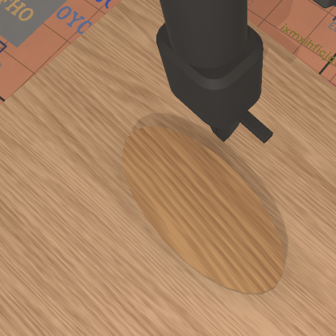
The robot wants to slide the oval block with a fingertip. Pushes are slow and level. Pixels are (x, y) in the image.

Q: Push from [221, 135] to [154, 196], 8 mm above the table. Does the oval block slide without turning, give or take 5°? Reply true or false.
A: false
